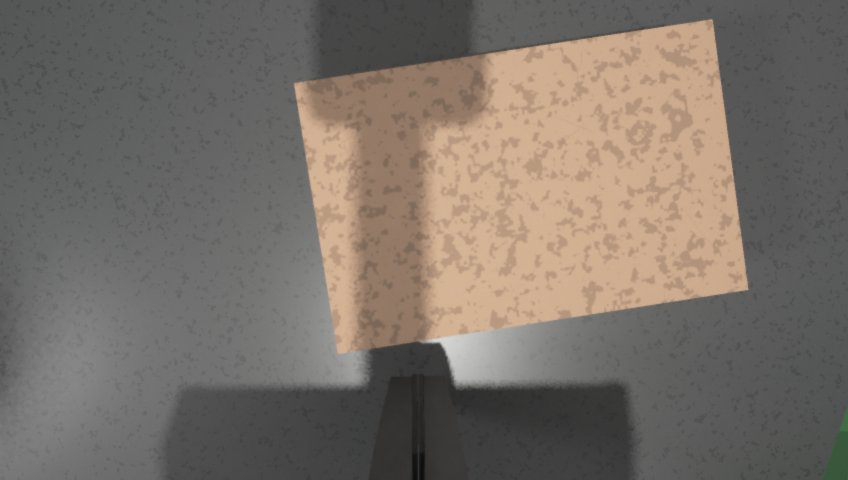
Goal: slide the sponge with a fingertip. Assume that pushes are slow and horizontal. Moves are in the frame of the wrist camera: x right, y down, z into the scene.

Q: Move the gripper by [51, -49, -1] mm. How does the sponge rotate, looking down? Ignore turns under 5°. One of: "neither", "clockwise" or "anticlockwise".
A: anticlockwise

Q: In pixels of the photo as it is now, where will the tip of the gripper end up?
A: [616, 213]
